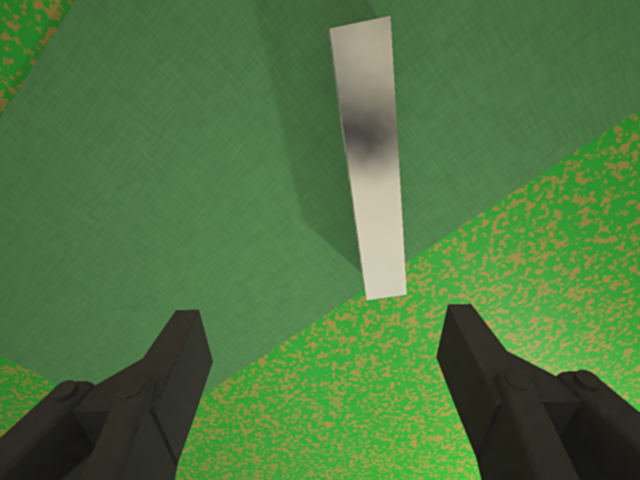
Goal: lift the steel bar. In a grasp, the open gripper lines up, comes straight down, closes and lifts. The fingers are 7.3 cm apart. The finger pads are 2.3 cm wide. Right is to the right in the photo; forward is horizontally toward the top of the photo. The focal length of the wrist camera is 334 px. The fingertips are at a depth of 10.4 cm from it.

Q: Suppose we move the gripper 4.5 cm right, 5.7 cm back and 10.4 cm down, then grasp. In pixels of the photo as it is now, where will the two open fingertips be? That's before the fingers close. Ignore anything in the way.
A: [333, 279] and [443, 277]

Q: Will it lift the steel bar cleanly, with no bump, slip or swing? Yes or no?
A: No

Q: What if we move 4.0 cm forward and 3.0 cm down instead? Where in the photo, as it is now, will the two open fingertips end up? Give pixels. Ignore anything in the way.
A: [212, 182] and [434, 177]

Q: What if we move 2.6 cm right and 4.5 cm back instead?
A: [296, 421] and [489, 417]

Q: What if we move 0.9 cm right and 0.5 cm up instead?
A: [230, 351] and [476, 346]

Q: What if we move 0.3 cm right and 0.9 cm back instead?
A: [219, 358] and [444, 353]

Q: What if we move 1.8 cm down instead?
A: [221, 299] and [425, 295]

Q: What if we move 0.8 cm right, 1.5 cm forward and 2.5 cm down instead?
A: [242, 253] and [449, 248]

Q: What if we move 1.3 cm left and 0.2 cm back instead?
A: [166, 342] and [399, 337]
